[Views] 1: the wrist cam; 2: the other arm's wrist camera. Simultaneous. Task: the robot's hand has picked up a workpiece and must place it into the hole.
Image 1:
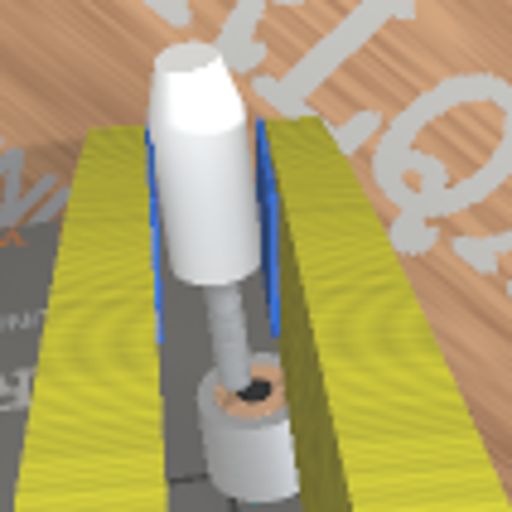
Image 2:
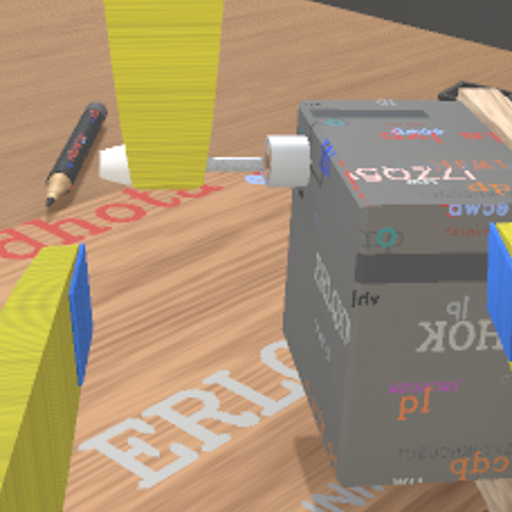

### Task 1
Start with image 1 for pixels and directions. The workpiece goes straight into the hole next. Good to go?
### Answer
No. Shift the workpiece 2.1 mm right. Then slide it straight in.
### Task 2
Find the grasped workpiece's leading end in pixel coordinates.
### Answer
[236, 383]
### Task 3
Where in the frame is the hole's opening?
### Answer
[254, 390]
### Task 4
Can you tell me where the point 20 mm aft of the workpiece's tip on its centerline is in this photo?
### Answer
[214, 242]
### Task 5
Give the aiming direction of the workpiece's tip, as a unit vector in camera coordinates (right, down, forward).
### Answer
[0.13, 0.91, 0.40]
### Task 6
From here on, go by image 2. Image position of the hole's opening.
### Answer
[267, 161]
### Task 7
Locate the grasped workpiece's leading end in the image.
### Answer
[263, 164]
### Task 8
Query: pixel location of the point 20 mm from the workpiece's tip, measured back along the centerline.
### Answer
[190, 164]
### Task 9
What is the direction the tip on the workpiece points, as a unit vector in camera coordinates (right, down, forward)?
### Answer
[0.98, 0.01, 0.19]
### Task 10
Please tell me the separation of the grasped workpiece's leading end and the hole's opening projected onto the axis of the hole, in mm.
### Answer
1.4
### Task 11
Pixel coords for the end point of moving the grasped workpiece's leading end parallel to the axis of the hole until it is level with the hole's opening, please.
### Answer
[268, 164]
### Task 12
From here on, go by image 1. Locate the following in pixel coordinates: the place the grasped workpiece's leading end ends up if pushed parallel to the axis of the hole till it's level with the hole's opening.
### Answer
[237, 393]
